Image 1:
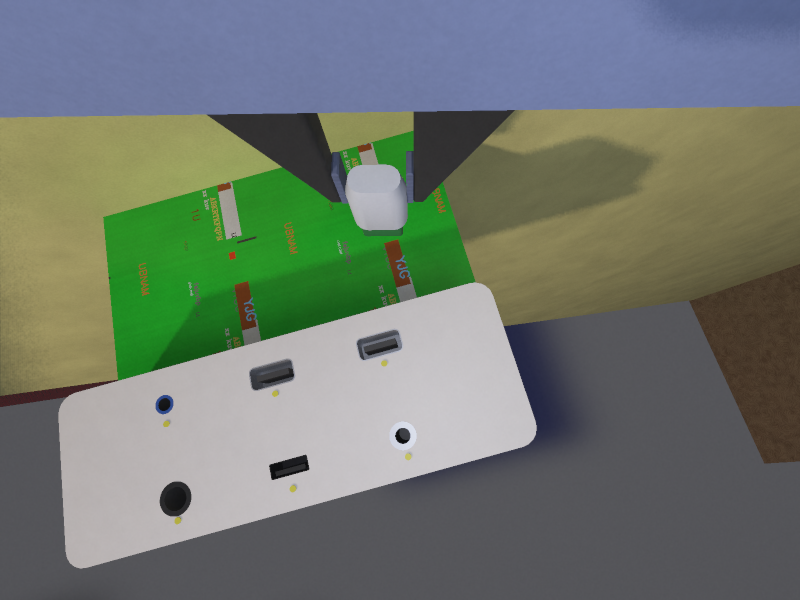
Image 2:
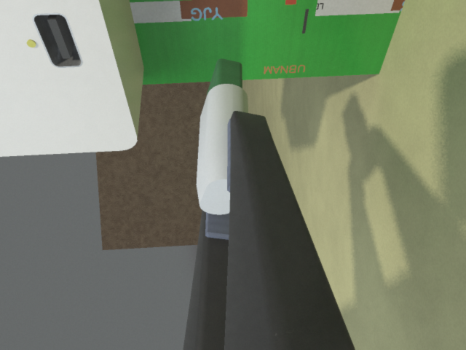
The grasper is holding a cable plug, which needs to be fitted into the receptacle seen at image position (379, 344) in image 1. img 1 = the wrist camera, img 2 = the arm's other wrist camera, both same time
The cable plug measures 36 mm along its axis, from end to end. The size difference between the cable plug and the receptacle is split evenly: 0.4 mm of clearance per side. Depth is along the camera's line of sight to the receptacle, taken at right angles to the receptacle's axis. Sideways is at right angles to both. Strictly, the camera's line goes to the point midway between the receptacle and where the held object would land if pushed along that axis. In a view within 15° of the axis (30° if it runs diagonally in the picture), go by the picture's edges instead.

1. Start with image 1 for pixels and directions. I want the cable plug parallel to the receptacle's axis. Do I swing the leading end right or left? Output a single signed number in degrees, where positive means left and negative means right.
-1
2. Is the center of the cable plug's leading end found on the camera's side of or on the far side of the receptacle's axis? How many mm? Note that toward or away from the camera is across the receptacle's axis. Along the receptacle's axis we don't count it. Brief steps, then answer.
Image 1: leading end at x=383, y=227, receptacle at x=379, y=344
Image 2: leading end at x=223, y=80, receptacle at x=58, y=41
Let g be the gap along the axis, d the offset away from image 1's camera, and s the offset to the right in image 1
s ≈ 15.9 mm
In image 1 it looks 30.5 mm out along the axis: 0.19 g + 0.94 d - 0.3 s = 30.5
In image 2 it looks -5.7 mm out along the axis: 0.63 g - 0.46 d + 0.62 s = -5.7
Solving: g = 2.4 mm, d = 37.0 mm
Answer: 37.0 mm to the far side
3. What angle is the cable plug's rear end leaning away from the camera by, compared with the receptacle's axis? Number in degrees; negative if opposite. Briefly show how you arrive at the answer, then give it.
Leading end at x=383, y=227
30 mm back along its center line: x=375, y=188
If it were straight, that would be at x=371, y=183
The difference has a component of 6.2 px towards the camera
At about 3.24 px/mm, that's 6.2 / 3.24 = 1.9 mm
Its rear end leans asin(1.9 / 30) = 4° that way, so its leading end points away from the camera
Answer: -4
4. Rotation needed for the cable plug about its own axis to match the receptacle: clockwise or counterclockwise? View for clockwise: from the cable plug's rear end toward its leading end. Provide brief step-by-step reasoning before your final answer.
Across its leading end, its midline runs from x=363, y=227 to x=403, y=227
Matched to the receptacle, that would run from x=364, y=232 to x=402, y=222
So it's rolled about 16° clockwise
Answer: counterclockwise
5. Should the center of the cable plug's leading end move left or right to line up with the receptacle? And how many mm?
15.9 mm left
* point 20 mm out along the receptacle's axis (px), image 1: x=371, y=334
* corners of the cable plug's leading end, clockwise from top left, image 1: x=364, y=219, x=403, y=218, x=402, y=236, x=363, y=236
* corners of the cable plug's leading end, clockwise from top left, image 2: x=218, y=56, x=243, y=62, x=228, y=100, x=206, y=96
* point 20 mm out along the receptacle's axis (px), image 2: x=41, y=101
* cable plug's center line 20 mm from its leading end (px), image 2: x=222, y=139
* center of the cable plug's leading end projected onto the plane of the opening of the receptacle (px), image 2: x=223, y=73
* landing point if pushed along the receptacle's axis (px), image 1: x=384, y=230
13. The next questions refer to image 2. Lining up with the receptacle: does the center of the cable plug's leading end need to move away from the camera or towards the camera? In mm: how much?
2.0 mm towards
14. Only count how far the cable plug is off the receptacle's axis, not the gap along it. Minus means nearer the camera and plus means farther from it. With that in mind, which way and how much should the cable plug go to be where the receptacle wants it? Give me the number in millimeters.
-2.0 mm
